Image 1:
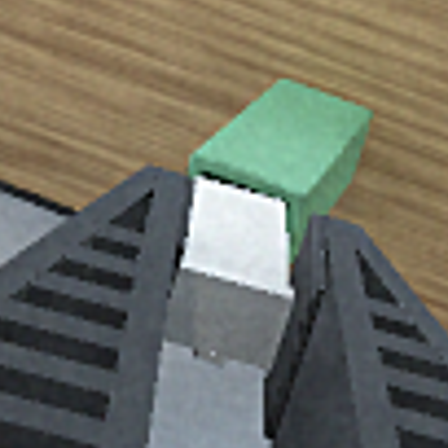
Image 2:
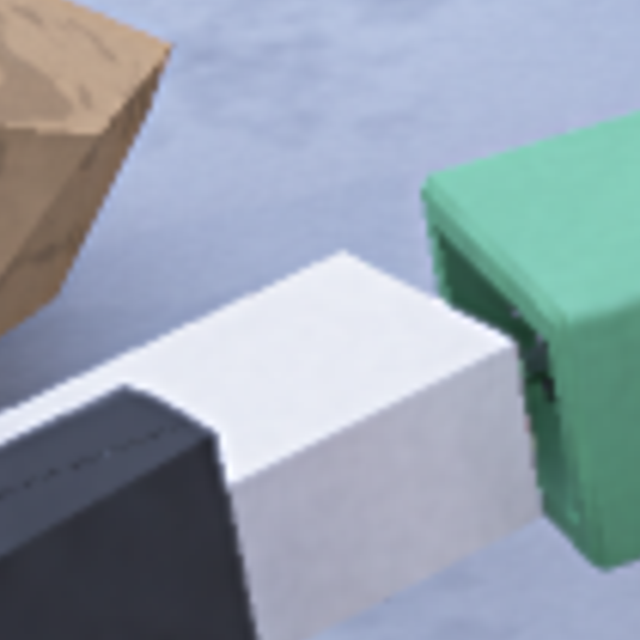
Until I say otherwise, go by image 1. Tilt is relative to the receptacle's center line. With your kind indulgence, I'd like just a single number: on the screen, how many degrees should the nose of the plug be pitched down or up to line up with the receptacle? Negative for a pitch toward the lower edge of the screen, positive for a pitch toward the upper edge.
-5°
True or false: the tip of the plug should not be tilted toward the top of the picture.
True
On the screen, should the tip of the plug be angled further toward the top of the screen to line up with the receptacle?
No
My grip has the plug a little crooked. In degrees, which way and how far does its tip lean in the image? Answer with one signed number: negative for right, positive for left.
14°
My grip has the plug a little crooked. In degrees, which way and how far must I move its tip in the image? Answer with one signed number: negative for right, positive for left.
-14°
